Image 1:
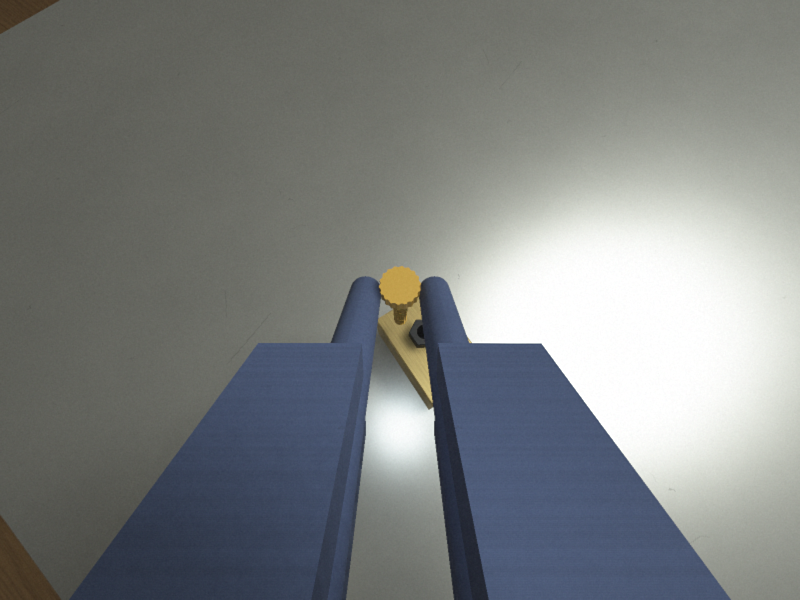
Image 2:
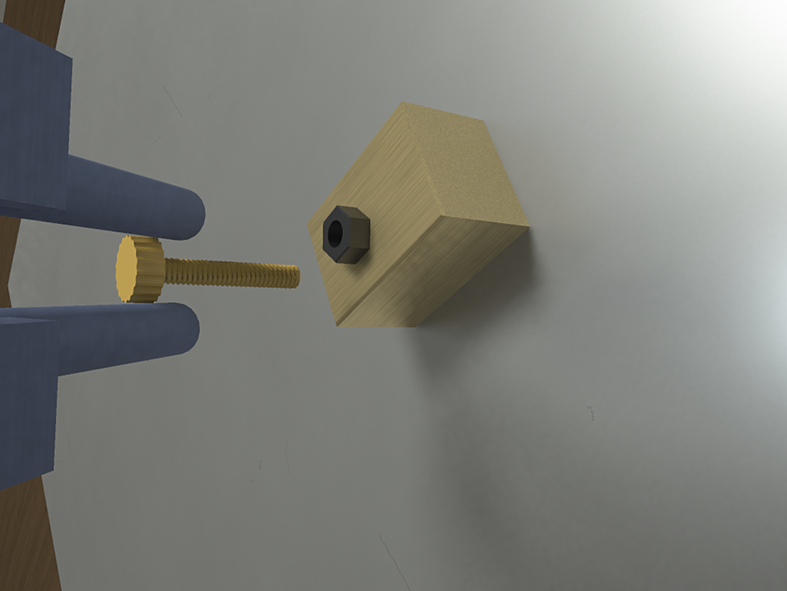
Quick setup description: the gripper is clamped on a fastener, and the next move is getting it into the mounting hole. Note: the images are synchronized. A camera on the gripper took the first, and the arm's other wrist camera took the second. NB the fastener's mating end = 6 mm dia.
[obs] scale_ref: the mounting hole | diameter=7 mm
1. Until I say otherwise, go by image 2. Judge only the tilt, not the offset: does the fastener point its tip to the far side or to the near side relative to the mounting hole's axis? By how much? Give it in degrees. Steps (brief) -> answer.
Tip at (295, 277)
30 mm back along its center line: (176, 271)
If it were straight, that would be at (176, 270)
The difference has a component of 0.2 px to the near side
At about 1.66 px/mm, that's 0.2 / 1.66 = 0.1 mm
Its rear end leans asin(0.1 / 30) = 0° that way
So: 0°
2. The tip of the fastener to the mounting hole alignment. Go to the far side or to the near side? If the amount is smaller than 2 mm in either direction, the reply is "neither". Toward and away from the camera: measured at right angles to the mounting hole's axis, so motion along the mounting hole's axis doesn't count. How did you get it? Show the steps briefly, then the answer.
Image 2: tip at (295, 277), mounting hole at (335, 234)
Image 1: tip at (400, 318), mounting hole at (424, 331)
Let g be the gap along the axis, d the offset away from image 2's camera, and s the offset downward in image 2
s ≈ 11.3 mm
In image 2 it looks 8.9 mm out along the axis: 0.85 g + 0.53 d - 0.02 s = 8.9
In image 1 it looks 3.0 mm out along the axis: 0.26 g + 0.94 d - 0.21 s = 3.0
Solving: g = 8.7 mm, d = 3.3 mm
So: near side
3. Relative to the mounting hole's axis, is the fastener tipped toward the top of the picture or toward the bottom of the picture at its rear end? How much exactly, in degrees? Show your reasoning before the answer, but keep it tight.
Tip at (295, 277)
30 mm back along its center line: (176, 271)
If it were straight, that would be at (176, 270)
The difference has a component of 0.4 px toward the bottom of the picture
At about 4.52 px/mm, that's 0.4 / 4.52 = 0.1 mm
Its rear end leans asin(0.1 / 30) = 0° that way
So: 0°
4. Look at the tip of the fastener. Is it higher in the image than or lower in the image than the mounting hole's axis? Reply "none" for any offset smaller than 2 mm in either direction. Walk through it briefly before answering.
Tip at (295, 277), mounting hole at (335, 234)
Gap along the axis ≈ 8.6 mm
Pushed straight in, it lands at (325, 278)
Its miss has a component of 45.2 px toward the bottom of the picture
Scale that way ≈ 4.0 px/mm
Offset = 45.2 / 4.0 = 11.3 mm
So: lower
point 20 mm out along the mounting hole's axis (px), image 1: (427, 319)
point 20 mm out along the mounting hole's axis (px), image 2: (262, 227)
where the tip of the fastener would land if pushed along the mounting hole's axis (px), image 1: (400, 324)
